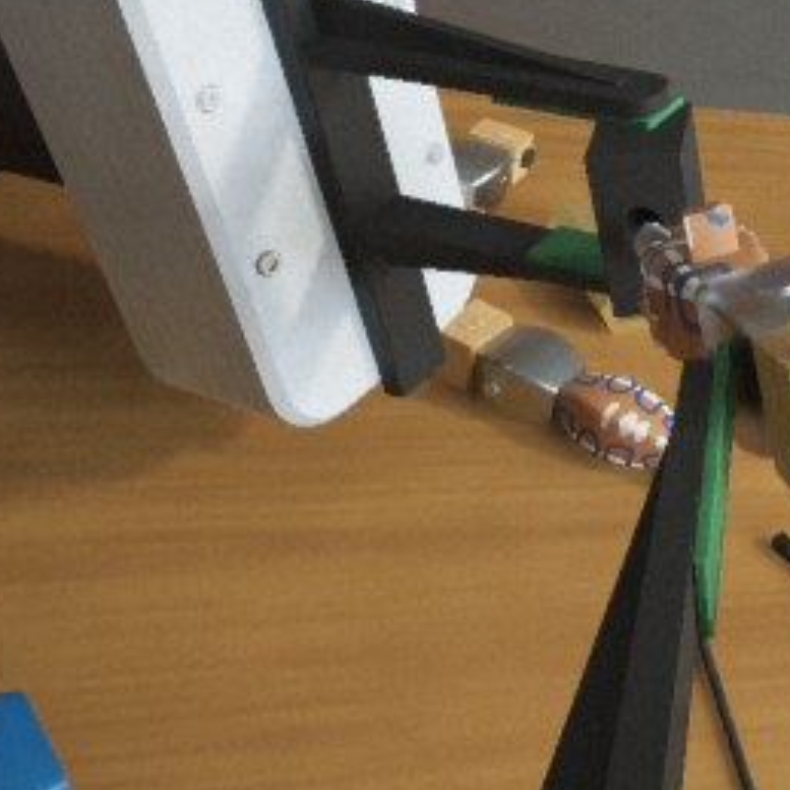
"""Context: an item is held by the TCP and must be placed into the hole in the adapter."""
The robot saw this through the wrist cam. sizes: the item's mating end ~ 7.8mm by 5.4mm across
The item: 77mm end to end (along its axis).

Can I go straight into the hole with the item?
No. Swing the item's back end 18 degrees left and 23 degrees to the far side, pivoting on its tip. Move the item 1.7 mm left. Then push it straight in.
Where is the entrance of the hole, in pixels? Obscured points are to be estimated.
[644, 230]
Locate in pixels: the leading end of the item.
[652, 245]
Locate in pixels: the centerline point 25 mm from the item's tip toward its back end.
[703, 287]
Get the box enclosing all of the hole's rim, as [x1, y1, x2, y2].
[624, 206, 664, 253]
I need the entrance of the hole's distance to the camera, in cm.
20.0 cm
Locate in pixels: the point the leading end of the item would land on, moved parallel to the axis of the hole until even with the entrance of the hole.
[655, 231]
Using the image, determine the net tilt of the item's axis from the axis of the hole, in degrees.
29
